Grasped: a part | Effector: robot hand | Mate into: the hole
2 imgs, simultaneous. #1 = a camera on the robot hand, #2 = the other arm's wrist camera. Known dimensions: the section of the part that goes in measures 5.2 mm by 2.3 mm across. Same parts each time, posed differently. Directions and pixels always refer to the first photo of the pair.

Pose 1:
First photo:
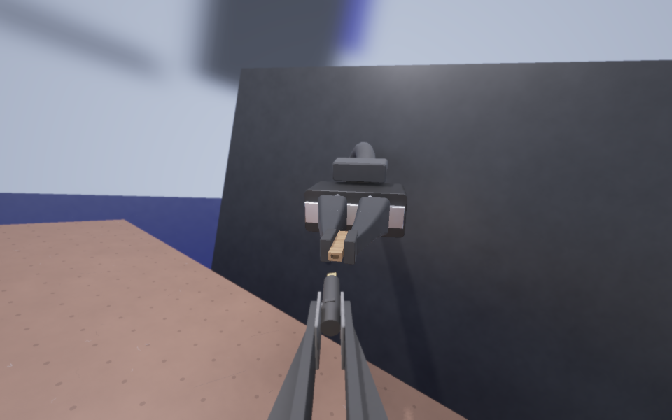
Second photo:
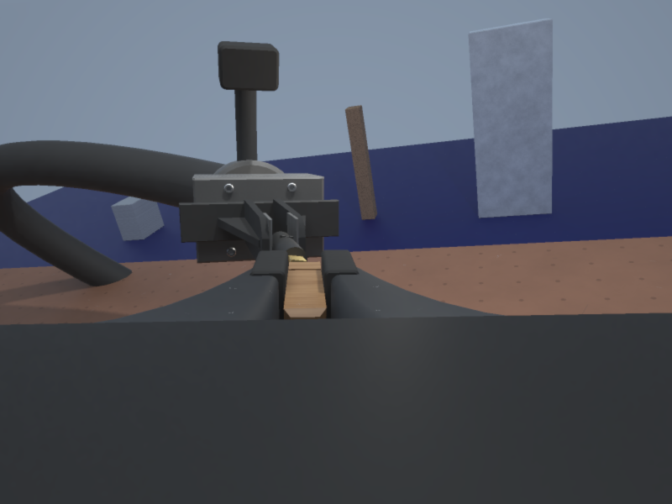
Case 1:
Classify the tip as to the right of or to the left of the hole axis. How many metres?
right, 0.0026 m

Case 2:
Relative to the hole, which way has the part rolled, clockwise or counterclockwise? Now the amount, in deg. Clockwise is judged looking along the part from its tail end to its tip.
counterclockwise, 8°

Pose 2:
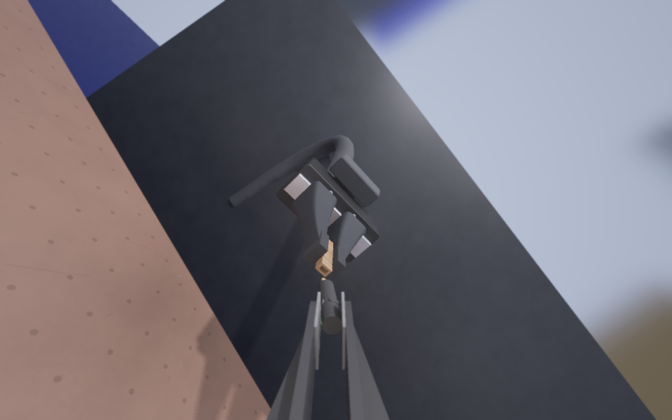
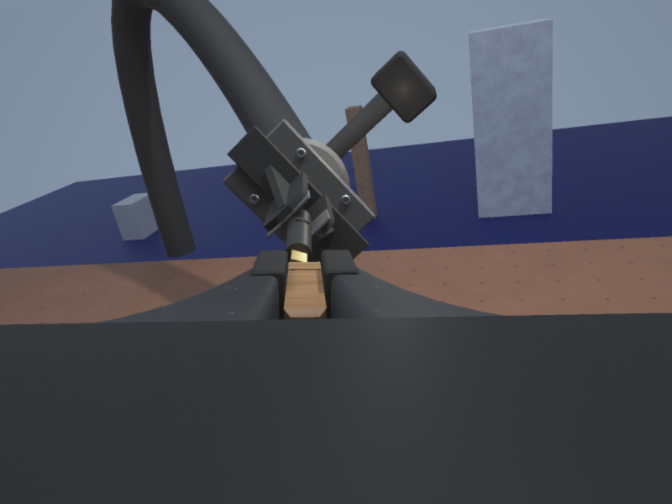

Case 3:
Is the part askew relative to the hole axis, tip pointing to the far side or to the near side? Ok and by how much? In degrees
far side, 8°

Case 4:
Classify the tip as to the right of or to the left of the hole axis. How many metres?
right, 0.0016 m

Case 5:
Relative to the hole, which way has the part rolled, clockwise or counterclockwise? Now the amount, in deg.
counterclockwise, 18°
